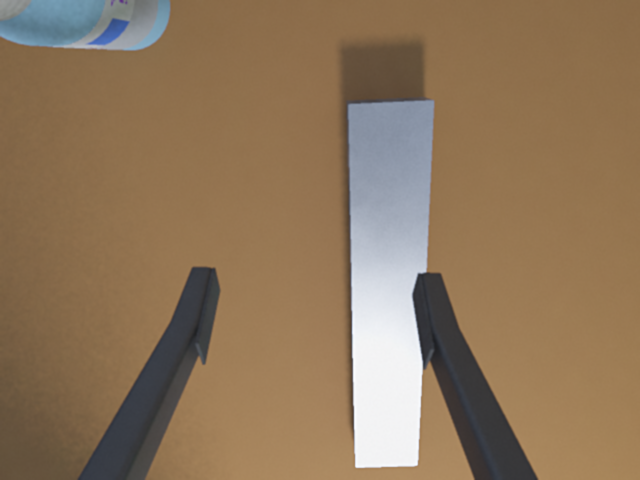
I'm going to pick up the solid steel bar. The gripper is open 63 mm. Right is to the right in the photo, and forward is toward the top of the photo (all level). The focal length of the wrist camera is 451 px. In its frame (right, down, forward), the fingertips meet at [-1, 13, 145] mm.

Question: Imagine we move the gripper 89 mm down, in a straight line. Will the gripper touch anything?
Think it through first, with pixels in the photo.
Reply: Path of the gripper's tip: [316, 281] to [318, 200]
Height above the table: 84 mm to -5 mm
After 64 mm, a finger hits the solid steel bar at [391, 228].
Answer: Yes.
